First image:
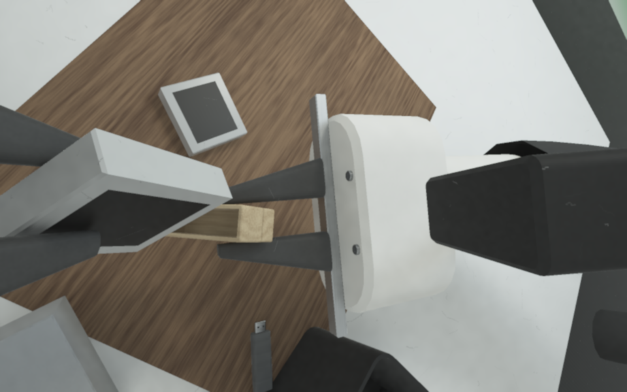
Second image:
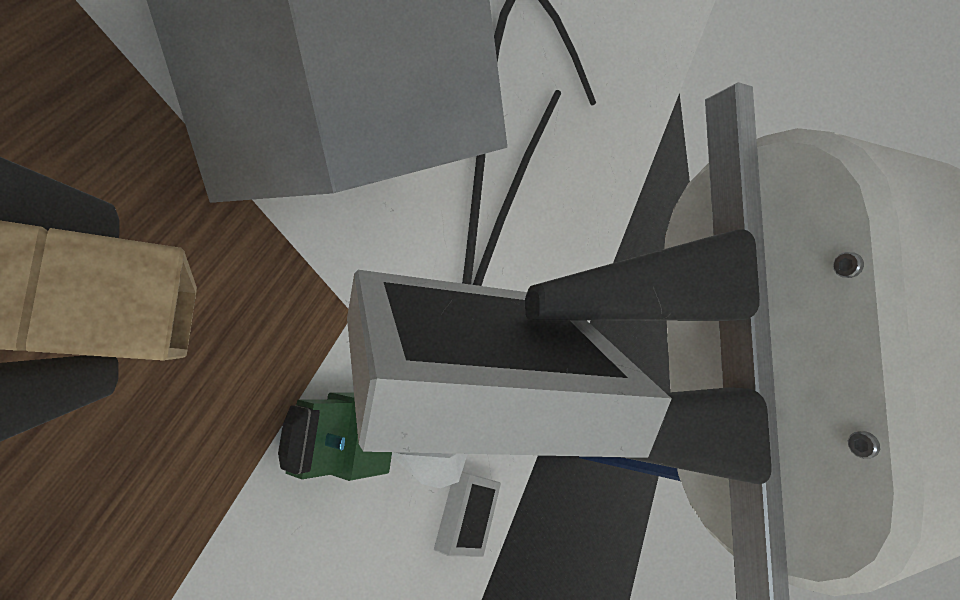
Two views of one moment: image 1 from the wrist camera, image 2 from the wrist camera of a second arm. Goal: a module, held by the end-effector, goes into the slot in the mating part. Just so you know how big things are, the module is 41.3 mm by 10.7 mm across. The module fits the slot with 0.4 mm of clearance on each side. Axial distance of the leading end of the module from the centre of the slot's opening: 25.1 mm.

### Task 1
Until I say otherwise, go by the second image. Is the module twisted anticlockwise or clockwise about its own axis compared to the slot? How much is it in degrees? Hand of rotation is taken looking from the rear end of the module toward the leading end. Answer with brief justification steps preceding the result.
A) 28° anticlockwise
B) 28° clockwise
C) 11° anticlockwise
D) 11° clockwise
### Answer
Across its leading end, its midline runs from [351, 367] to [360, 315]
Matched to the slot, that would run from [352, 371] to [359, 312]
So it's rolled about 28° anticlockwise
Answer: A
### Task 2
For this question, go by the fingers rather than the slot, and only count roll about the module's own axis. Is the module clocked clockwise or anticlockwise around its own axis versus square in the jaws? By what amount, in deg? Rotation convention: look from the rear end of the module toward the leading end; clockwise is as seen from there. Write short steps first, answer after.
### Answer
Across its leading end, its midline runs from [351, 367] to [360, 315]
Square in the fingers, that would run from [352, 371] to [359, 312]
So it's rolled about 27° anticlockwise
Answer: Anticlockwise, 27°
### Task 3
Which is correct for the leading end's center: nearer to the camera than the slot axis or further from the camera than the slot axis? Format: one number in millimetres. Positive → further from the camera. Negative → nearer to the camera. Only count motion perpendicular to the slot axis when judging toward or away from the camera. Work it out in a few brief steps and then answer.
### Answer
The second image: leading end at [355, 342], slot at [185, 314]
The first image: leading end at [179, 211], slot at [197, 221]
Let g be the gap along the axis, d the offset away from the second image's camera, and s the offset downward in the second image
s ≈ 1.8 mm
In the second image it looks 24.1 mm out along the axis: 1.0 g + 0.06 d = 24.1
In the first image it looks 6.3 mm out along the axis: 0.7 g + 0.71 d + 0.04 s = 6.3
Solving: g = 25.1 mm, d = -15.9 mm
Answer: -15.9
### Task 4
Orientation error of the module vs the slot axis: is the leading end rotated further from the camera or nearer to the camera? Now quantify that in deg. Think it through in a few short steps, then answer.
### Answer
If it were straight, the module would be seen about 103° from end-on
It's seen about 96° from end-on
Its rear end leans 103 - 96 = 7° nearer to the camera, so its leading end points further from the camera
Answer: Further, 7°
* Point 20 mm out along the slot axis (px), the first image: [157, 218]
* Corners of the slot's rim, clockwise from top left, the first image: [164, 206], [239, 208], [236, 238], [161, 232]
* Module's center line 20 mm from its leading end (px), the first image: [129, 206]
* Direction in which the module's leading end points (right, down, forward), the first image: [0.33, 0.11, 0.94]
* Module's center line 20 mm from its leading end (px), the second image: [473, 352]
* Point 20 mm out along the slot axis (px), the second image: [309, 327]
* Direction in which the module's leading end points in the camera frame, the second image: [-0.94, -0.12, -0.33]
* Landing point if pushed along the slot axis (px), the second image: [176, 325]
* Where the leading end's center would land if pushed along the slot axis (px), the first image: [228, 216]
